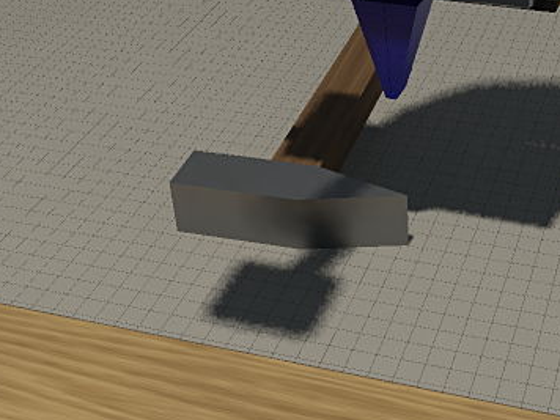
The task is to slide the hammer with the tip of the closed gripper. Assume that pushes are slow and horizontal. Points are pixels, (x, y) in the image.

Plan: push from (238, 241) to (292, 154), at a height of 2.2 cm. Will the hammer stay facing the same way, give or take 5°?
Yes
